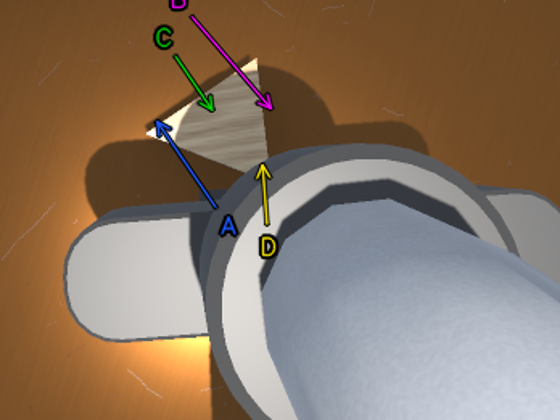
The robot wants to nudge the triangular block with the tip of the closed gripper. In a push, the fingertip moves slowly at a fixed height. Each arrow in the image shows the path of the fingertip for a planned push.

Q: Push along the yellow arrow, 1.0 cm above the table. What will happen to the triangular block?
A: It slides, and turns counterclockwise by about 15° (seen from above).
